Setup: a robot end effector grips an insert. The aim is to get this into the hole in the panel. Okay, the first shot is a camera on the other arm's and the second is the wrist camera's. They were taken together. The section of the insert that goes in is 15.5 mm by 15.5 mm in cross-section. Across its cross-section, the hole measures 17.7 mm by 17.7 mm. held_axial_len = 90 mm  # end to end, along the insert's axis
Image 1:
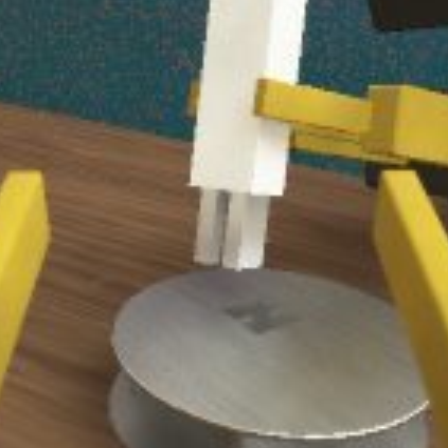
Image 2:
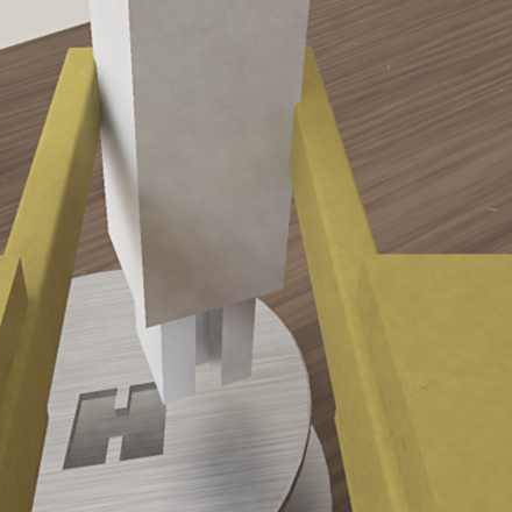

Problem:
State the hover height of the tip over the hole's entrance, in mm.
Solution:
10.6
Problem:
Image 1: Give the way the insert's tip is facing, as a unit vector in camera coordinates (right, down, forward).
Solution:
[-0.11, 0.99, 0.06]
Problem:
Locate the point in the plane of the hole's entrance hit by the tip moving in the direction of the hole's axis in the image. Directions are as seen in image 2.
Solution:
[204, 403]
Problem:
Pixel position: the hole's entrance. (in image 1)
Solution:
[260, 315]
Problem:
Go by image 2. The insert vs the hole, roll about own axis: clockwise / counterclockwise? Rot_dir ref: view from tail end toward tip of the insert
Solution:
counterclockwise
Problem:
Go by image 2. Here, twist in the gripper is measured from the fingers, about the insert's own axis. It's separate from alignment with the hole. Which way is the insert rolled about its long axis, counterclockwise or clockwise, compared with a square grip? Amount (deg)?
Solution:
20° counterclockwise
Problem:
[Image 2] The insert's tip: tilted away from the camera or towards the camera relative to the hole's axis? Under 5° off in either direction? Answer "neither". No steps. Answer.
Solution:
away
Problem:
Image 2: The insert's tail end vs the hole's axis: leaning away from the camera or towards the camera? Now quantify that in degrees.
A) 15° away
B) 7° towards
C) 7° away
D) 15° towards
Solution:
D
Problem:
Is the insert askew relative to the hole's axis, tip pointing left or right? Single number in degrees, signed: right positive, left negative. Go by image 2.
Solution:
-9
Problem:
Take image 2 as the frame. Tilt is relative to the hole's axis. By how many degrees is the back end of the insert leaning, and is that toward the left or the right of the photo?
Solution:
9°, toward the right.
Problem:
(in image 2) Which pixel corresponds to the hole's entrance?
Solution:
[118, 421]
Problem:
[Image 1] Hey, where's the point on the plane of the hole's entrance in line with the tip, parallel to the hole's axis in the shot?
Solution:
[225, 294]
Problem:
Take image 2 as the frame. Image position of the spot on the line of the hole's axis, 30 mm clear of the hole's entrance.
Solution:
[73, 282]
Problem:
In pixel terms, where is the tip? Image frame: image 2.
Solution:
[192, 356]
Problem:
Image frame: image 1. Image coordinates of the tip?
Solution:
[228, 264]
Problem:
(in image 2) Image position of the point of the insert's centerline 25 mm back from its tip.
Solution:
[191, 251]
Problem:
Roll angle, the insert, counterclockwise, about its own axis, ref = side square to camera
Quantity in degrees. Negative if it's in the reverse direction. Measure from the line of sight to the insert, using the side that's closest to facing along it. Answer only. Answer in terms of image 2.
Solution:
20
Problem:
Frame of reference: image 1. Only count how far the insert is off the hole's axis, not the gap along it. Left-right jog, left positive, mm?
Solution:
-11.6 mm
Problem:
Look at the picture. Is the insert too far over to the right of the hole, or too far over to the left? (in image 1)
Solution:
left
